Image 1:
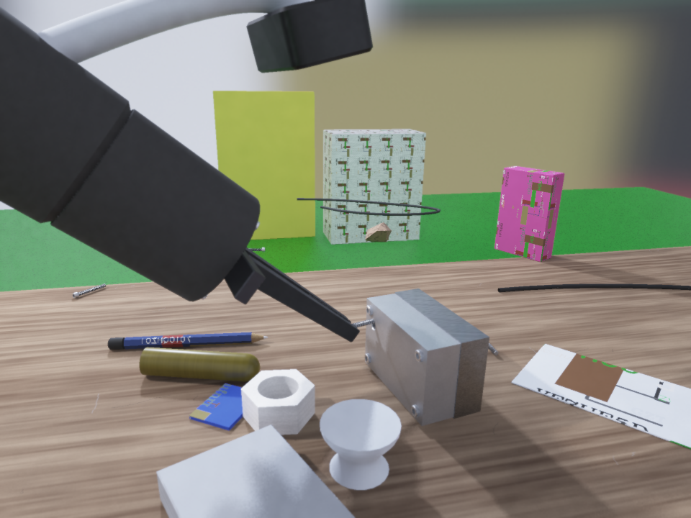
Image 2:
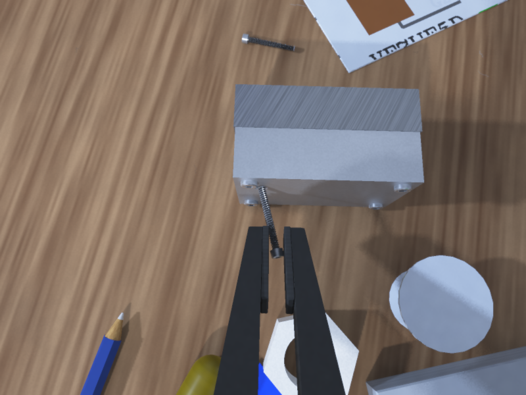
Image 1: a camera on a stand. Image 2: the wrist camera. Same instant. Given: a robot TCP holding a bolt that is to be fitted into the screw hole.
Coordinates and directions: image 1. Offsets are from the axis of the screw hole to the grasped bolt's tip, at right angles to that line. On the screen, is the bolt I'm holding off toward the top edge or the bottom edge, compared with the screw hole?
top
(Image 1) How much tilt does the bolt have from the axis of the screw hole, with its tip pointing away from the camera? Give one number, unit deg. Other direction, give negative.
14.8
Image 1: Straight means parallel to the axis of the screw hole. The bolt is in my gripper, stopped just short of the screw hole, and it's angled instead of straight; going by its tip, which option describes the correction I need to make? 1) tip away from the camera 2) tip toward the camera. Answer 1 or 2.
2
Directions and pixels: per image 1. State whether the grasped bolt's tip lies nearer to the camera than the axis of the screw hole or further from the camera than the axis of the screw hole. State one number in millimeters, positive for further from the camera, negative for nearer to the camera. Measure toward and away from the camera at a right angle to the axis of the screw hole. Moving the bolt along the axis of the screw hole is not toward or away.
-2
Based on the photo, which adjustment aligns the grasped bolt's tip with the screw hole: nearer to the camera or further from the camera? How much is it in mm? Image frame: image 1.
2 mm further
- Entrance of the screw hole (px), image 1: (373, 325)
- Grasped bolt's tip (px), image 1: (372, 321)
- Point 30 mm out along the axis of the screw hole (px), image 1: (325, 334)
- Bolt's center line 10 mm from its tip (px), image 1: (359, 324)
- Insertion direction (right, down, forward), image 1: [0.92, -0.12, 0.37]
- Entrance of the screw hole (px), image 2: (261, 187)
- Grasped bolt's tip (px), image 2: (261, 187)
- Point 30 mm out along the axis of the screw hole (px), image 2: (258, 267)
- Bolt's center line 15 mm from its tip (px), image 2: (270, 225)
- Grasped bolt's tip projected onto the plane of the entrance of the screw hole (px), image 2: (261, 185)
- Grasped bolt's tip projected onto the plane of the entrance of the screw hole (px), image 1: (373, 321)
